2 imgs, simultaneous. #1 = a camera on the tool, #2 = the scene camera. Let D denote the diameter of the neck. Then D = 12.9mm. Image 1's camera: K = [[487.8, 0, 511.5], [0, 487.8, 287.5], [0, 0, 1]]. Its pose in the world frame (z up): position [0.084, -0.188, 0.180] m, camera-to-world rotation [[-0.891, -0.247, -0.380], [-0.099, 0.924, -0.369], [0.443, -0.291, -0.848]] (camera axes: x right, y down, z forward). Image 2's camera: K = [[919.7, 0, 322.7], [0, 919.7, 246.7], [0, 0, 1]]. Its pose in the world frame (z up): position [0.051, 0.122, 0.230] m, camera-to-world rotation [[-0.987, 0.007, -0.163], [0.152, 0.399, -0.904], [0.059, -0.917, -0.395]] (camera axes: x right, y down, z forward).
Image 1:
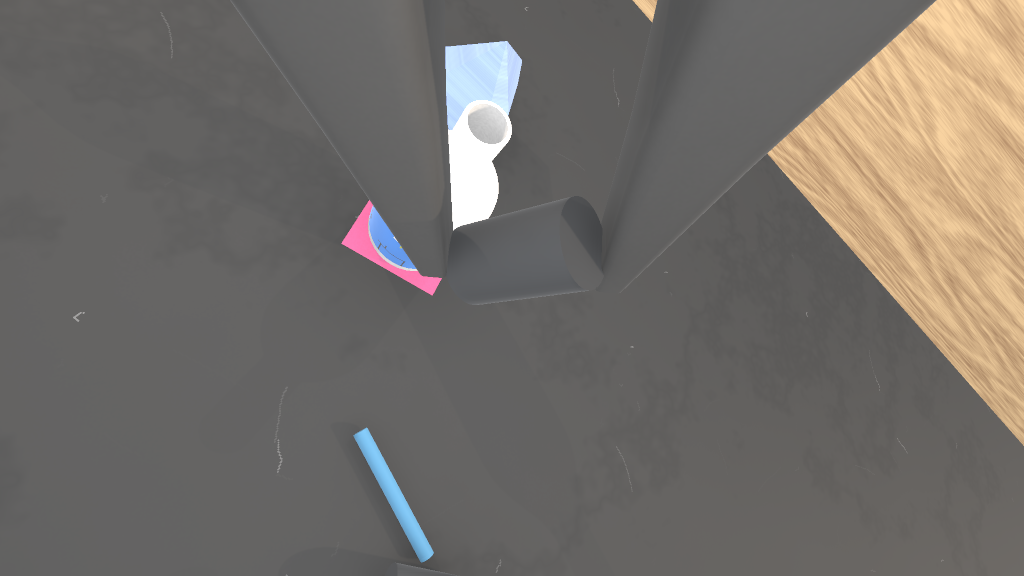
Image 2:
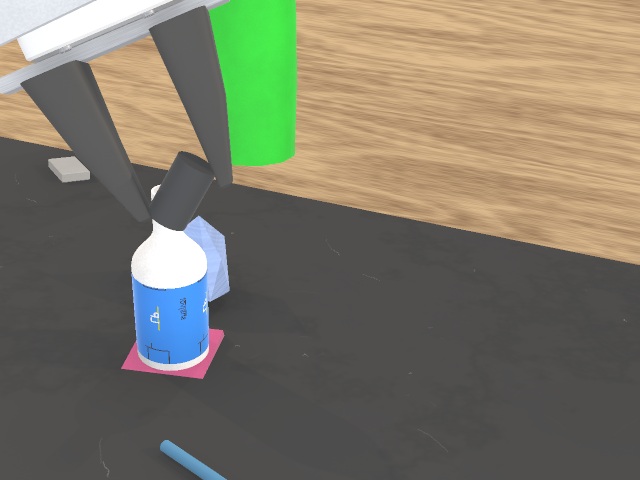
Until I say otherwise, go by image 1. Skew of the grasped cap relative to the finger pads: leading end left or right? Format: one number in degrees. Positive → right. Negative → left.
-51

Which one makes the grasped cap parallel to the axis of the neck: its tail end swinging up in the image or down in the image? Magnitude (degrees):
0°

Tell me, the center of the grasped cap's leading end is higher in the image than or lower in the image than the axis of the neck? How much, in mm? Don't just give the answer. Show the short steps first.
Leading end at [471, 265], neck at [487, 123]
Gap along the axis ≈ 6.2 mm
Pushed straight on, it lands at [462, 271]
Its miss has a component of 151.1 px down in the image
Scale that way ≈ 4.02 px/mm
Offset = 151.1 / 4.02 = 37.6 mm
So: 37.6 mm lower

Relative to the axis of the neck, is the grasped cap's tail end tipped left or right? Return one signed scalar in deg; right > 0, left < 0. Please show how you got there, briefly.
Leading end at [471, 265]
20 mm back along its center line: [550, 249]
If it were straight, that would be at [507, 239]
The difference has a component of 49.3 px right
At about 5.01 px/mm, that's 49.3 / 5.01 = 9.8 mm
Its tail end leans asin(9.8 / 20) = 29° that way, so its leading end points left
So: 29
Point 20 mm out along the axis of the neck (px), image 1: [521, 76]
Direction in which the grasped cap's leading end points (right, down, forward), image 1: [-0.80, 0.12, 0.59]
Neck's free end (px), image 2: [165, 190]
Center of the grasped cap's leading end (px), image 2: [166, 219]
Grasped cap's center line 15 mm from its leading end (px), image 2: [183, 188]
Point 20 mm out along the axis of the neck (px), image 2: [163, 149]
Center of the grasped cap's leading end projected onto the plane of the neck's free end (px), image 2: [166, 232]
